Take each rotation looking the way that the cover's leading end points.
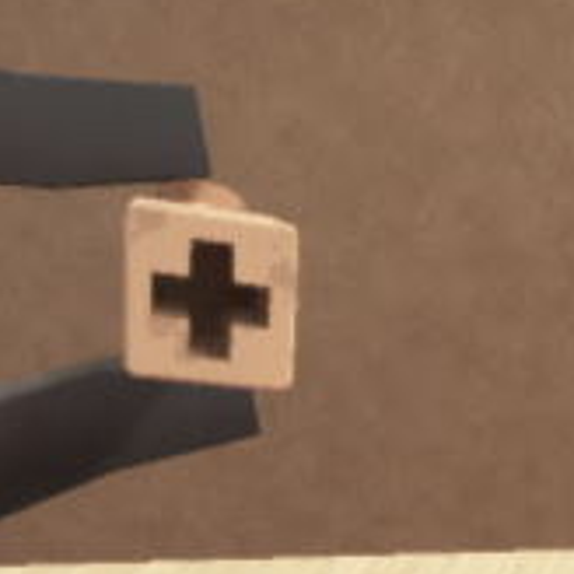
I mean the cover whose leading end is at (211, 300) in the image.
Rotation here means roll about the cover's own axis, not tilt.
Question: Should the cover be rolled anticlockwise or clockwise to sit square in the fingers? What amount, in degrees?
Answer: 12.7 degrees clockwise
